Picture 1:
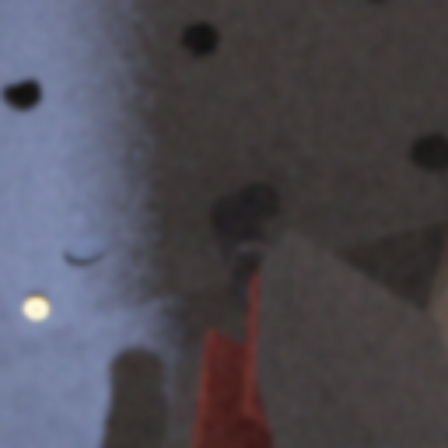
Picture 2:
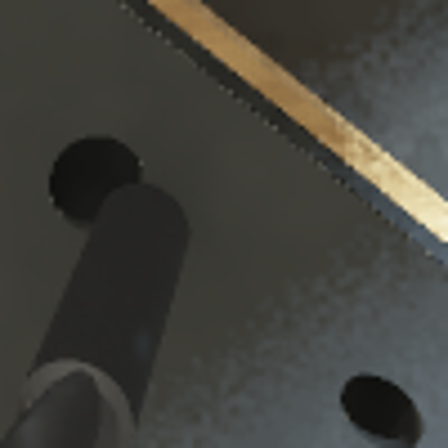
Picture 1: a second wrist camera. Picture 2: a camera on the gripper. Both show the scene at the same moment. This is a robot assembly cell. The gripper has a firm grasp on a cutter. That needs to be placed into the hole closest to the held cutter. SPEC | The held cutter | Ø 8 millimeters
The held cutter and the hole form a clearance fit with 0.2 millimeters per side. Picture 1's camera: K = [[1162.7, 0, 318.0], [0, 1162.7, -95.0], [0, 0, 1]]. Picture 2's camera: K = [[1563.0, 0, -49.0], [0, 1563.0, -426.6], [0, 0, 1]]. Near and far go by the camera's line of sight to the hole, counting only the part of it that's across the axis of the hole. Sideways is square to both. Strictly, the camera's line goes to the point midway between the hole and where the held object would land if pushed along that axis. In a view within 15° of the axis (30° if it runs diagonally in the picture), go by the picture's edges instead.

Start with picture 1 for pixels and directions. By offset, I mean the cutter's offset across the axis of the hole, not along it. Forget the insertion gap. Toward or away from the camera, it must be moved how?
Toward the camera
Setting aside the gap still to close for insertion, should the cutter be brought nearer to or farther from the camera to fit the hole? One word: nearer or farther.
nearer
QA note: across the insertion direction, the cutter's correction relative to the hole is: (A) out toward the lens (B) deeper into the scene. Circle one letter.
A
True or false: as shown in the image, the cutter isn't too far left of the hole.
False
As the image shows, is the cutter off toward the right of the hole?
No
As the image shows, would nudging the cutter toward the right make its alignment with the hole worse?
No
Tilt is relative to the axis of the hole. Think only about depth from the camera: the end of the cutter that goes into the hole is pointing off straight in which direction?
Away from the camera
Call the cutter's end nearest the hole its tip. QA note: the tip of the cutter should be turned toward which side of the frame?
Right
